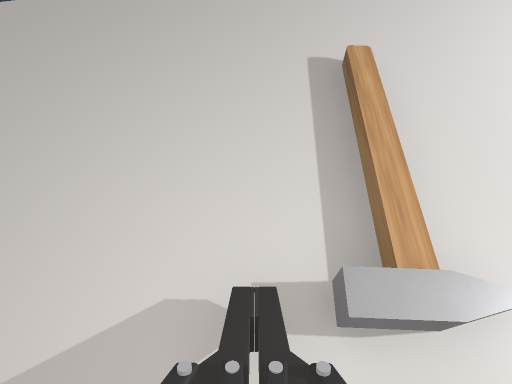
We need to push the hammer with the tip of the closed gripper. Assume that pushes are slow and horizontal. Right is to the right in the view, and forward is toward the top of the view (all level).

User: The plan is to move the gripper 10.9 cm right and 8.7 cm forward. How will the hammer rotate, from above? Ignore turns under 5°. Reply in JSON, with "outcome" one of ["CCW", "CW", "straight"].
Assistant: {"outcome": "CW"}

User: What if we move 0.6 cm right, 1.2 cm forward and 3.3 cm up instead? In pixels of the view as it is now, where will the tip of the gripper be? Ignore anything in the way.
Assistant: (269, 253)
